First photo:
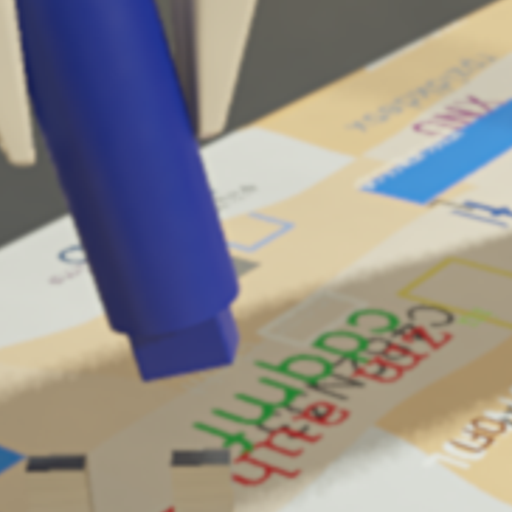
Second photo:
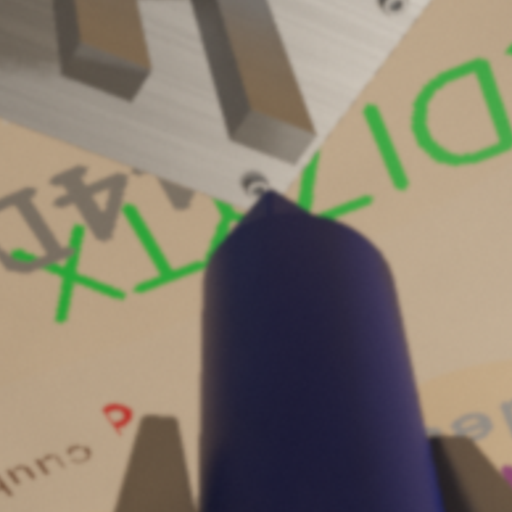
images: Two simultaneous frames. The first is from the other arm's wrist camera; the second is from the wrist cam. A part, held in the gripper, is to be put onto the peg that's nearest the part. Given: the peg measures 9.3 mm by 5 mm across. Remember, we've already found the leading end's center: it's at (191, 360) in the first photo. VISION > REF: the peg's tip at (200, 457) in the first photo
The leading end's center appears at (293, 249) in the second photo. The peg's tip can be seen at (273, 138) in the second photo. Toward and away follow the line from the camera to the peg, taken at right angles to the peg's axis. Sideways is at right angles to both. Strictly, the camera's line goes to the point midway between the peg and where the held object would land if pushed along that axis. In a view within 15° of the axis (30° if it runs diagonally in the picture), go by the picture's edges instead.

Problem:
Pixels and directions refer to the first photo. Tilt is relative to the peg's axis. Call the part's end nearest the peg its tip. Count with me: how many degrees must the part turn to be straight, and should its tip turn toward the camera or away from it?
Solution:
5.0 degrees, away from the camera.
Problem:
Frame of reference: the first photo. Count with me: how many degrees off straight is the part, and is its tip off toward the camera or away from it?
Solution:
5.0 degrees, toward the camera.
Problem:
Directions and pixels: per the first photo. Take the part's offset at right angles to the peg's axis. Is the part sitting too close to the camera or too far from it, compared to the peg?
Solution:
Too close
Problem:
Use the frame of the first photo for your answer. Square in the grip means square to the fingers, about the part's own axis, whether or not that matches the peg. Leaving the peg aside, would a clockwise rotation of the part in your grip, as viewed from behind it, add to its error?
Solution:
Yes
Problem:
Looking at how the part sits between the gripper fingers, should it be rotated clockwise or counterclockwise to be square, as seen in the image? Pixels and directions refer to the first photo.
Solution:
Counterclockwise
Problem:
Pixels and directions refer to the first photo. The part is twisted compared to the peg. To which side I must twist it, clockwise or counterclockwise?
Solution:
Counterclockwise
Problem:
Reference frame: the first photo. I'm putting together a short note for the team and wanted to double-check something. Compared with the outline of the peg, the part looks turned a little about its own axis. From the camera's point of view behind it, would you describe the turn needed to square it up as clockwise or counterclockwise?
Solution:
Counterclockwise
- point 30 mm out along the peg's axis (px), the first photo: (187, 283)
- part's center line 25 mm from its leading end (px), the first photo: (141, 203)
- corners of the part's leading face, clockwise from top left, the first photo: (152, 355), (241, 337), (233, 366), (141, 384)
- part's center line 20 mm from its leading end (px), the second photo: (303, 353)
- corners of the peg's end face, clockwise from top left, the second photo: (251, 109), (317, 135), (294, 166), (229, 140)
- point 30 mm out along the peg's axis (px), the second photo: (328, 307)
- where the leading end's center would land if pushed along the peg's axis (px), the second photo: (263, 151)
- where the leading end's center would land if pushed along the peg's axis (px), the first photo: (200, 465)
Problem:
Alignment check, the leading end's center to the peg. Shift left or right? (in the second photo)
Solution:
right
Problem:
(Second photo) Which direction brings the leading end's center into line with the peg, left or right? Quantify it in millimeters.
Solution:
1.6 mm right
